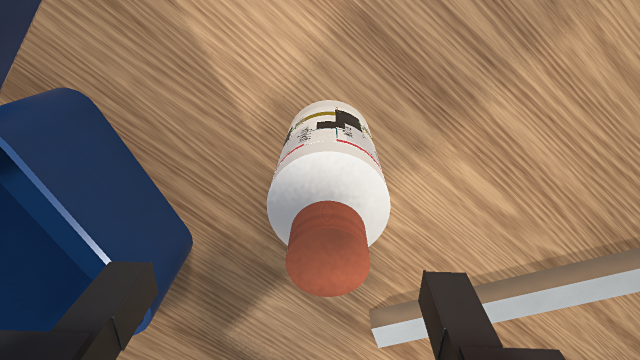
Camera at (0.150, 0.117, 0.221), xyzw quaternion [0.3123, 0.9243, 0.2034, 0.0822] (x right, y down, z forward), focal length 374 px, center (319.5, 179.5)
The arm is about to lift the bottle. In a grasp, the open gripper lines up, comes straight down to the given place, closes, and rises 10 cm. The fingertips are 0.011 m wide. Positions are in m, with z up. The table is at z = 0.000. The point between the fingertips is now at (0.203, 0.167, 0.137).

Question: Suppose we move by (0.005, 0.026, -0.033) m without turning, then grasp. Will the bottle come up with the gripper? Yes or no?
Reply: No

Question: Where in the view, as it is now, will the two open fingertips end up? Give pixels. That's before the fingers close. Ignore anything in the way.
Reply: (233, 270) and (427, 276)

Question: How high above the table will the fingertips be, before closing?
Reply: 0.104 m

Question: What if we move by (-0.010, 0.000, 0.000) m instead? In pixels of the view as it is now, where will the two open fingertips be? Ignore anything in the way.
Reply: (178, 260) and (451, 269)

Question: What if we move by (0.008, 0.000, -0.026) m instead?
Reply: (171, 238) and (384, 245)

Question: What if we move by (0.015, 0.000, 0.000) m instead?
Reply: (122, 300) and (377, 309)
